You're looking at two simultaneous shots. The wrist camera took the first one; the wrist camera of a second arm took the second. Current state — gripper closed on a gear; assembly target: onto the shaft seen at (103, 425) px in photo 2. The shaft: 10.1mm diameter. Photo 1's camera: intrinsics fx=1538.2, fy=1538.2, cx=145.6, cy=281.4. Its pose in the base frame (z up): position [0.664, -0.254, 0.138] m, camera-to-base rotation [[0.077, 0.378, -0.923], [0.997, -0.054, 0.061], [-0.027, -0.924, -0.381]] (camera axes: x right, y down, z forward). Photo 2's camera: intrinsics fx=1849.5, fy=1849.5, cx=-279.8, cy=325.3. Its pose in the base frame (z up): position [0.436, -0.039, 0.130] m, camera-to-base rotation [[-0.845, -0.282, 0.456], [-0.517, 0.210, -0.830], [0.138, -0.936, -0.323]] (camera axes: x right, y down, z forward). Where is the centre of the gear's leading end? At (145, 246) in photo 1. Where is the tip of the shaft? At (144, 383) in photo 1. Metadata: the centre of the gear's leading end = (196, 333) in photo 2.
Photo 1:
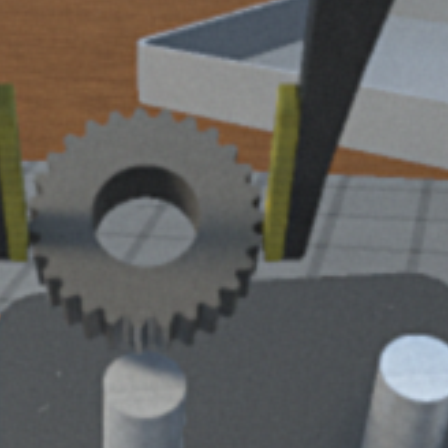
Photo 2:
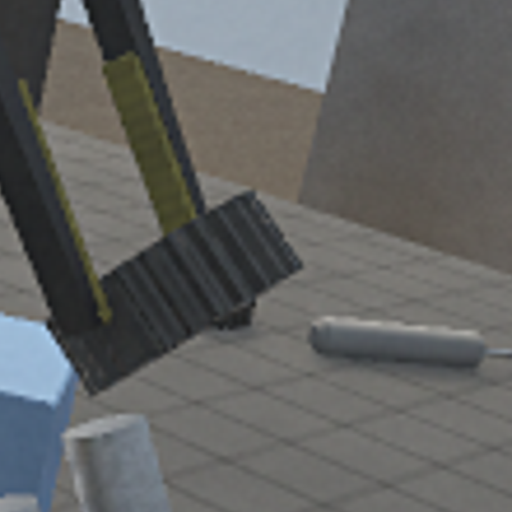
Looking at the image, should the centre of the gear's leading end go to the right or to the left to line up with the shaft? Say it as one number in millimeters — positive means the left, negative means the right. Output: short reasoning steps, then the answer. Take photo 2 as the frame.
Leading end at (196, 333), shaft at (103, 425)
Gap along the axis ≈ 8.9 mm
Pushed straight on, it lands at (217, 407)
Its miss has a component of 114.5 px to the right
Scale that way ≈ 8.75 px/mm
Offset = 114.5 / 8.75 = 13.1 mm
Answer: 13.1
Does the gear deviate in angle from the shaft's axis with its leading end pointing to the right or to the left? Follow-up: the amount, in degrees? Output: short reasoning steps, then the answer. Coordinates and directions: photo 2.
Leading end at (196, 333)
10 mm back along its center line: (148, 259)
If it were straight, that would be at (174, 249)
The difference has a component of 27.1 px to the left
At about 8.99 px/mm, that's 27.1 / 8.99 = 3.0 mm
Its back end leans asin(3.0 / 10) = 17° that way, so its leading end points to the right
Answer: 17 degrees right
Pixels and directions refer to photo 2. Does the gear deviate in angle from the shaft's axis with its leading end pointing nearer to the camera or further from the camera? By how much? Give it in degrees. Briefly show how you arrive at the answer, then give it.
If it were straight, the gear would be seen about 82° from end-on
It's seen about 91° from end-on
Its back end leans 91 - 82 = 9° further from the camera, so its leading end points nearer to the camera
Answer: 9 degrees nearer
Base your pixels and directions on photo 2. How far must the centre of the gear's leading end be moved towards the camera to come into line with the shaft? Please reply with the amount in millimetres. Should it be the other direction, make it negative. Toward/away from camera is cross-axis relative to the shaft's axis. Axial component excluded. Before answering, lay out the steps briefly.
Photo 2: leading end at (196, 333), shaft at (103, 425)
Photo 1: leading end at (145, 246), shaft at (144, 383)
Let g be the gap along the axis, d the offset away from photo 2's camera, and s the offset to the right in photo 2
s ≈ 13.1 mm
In photo 2 it looks 7.6 mm out along the axis: 0.98 g + 0.17 d - 0.01 s = 7.6
In photo 1 it looks -0.2 mm across the axis (right is positive): -0.89 d - 0.46 s = -0.2
Solving: g = 9.0 mm, d = -6.5 mm
Answer: -6.5
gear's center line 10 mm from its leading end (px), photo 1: (145, 216)
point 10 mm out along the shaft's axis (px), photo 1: (145, 334)
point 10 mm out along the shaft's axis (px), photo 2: (81, 345)
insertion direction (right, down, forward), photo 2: [0.28, 0.96, 0.07]
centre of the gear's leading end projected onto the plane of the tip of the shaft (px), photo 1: (144, 291)
